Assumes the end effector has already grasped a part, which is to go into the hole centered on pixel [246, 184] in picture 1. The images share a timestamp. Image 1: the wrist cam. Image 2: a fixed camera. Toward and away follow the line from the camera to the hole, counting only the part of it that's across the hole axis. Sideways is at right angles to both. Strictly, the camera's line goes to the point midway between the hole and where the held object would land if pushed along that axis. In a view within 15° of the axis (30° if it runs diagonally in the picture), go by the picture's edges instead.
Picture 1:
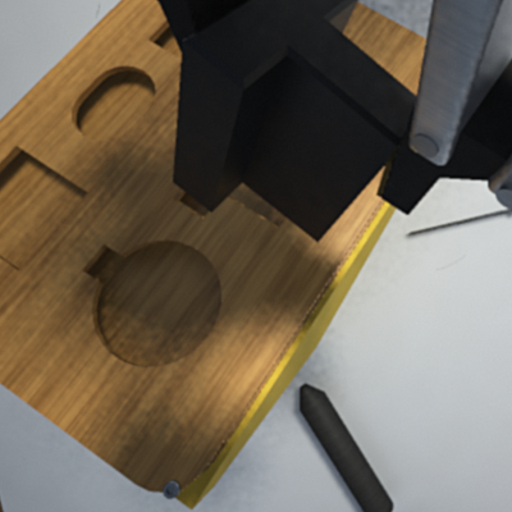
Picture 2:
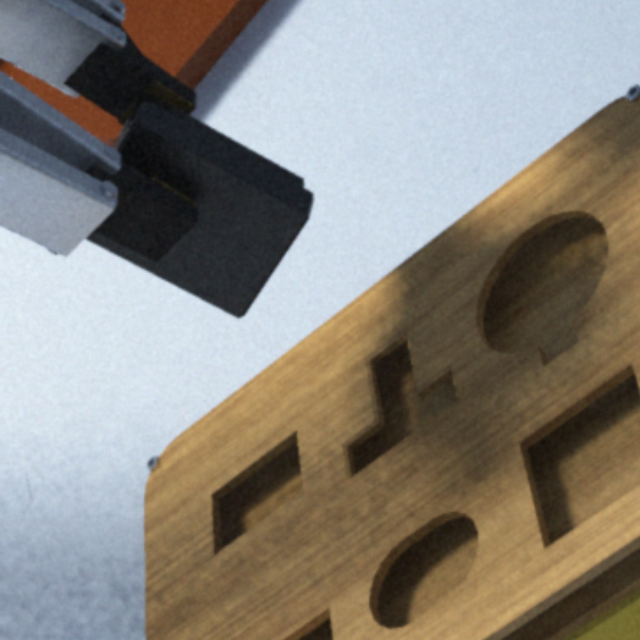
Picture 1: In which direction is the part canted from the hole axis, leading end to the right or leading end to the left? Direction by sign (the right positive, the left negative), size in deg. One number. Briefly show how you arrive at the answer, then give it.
Leading end at (276, 184)
50 mm back along its center line: (333, 69)
If it were straight, that would be at (241, 83)
The difference has a component of 92.6 px to the right
At about 5.01 px/mm, that's 92.6 / 5.01 = 18.5 mm
Its rear end leans asin(18.5 / 50) = 22° that way, so its leading end points to the left
=> -22
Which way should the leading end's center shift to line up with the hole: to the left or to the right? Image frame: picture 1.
Left
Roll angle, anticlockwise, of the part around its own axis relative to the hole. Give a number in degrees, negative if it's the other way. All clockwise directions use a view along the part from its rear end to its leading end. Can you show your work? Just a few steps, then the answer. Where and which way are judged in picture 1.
Across its leading end, its midline runs from (225, 143) to (327, 225)
Matched to the hole, that would run from (223, 144) to (328, 223)
So it's rolled about 2° clockwise
=> -2
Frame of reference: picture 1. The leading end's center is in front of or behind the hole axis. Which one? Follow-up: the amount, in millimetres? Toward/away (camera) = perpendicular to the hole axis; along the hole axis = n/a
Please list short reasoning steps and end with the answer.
Picture 1: leading end at (276, 184), hole at (246, 184)
Picture 2: leading end at (285, 233), hole at (393, 390)
Let g be the gap along the axis, d the offset away from picture 1's camera, and s the offset to the right in picture 1
s ≈ 9.4 mm
In picture 1 it looks -3.7 mm out along the axis: 0.42 g + 0.9 d - 0.05 s = -3.7
In picture 2 it looks 52.1 mm out along the axis: 0.83 g - 0.28 d + 0.49 s = 52.1
Solving: g = 48.4 mm, d = -26.2 mm
=> 26.2 mm in front
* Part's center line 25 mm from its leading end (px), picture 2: (208, 191)
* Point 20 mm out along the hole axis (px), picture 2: (347, 356)
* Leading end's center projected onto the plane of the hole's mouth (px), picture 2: (397, 319)
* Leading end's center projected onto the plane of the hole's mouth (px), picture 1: (292, 230)
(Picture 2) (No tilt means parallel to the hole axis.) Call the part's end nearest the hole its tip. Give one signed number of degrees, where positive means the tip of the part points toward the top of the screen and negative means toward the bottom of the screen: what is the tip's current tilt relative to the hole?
9
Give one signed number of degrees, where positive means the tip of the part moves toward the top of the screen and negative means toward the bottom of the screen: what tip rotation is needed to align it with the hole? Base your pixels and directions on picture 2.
-9
